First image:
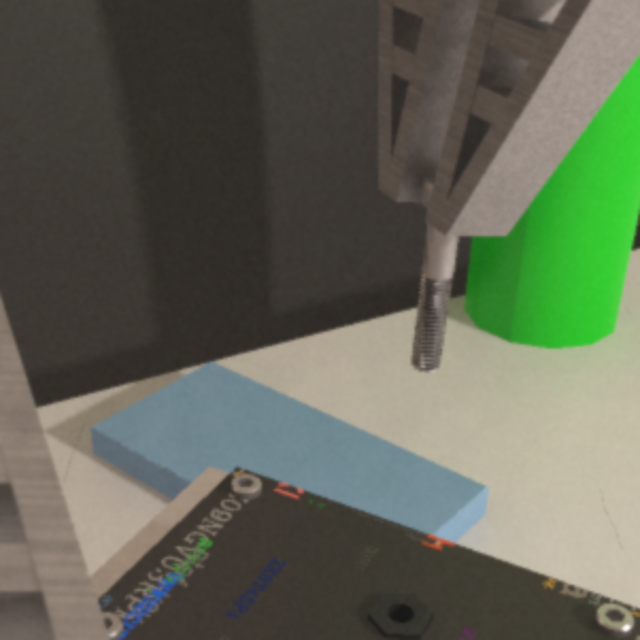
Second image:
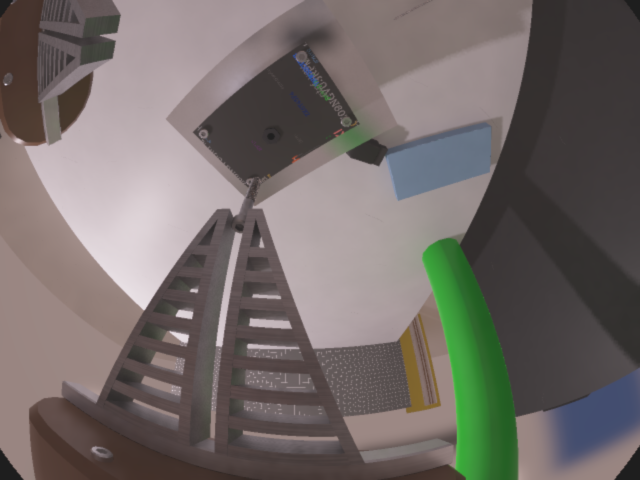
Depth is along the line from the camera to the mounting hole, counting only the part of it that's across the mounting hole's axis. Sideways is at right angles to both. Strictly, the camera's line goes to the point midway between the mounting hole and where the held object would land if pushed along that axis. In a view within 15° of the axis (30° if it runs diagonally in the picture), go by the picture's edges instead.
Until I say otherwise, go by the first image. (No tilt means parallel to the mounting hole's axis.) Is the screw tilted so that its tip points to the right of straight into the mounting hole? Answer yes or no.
no
